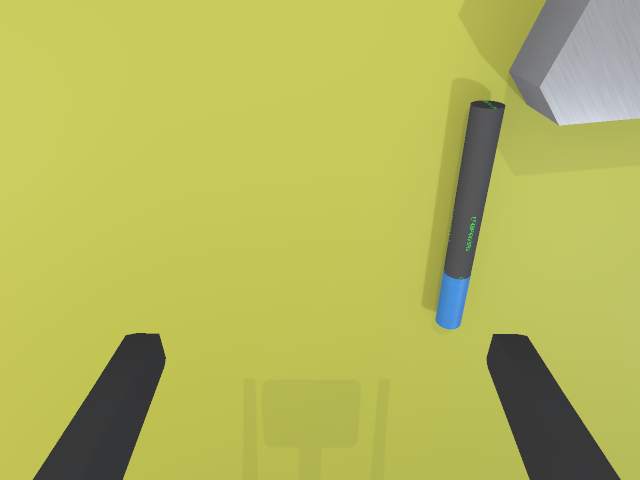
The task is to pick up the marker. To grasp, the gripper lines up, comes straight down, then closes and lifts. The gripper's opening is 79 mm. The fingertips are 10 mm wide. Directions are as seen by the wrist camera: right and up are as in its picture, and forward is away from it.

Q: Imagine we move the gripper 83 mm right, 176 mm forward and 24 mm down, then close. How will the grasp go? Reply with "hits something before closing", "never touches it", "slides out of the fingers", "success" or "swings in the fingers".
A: success
